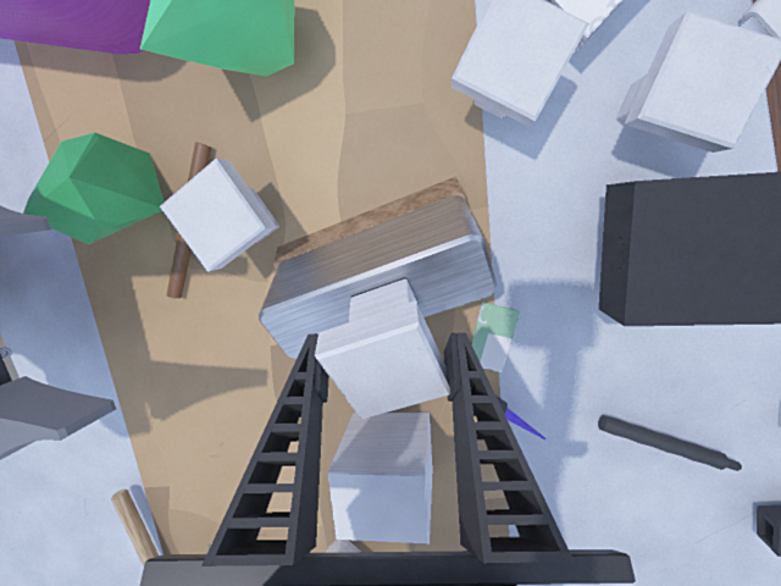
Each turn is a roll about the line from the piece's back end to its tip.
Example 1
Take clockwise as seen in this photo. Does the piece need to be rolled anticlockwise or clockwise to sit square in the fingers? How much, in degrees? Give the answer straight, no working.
22 deg clockwise
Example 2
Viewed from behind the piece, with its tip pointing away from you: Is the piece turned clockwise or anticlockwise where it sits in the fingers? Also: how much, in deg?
22 deg anticlockwise
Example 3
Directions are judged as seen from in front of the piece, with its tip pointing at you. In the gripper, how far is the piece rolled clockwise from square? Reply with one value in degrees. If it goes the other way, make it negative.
22
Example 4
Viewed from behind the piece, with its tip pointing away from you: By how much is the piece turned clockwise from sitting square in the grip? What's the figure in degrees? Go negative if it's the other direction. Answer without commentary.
-22
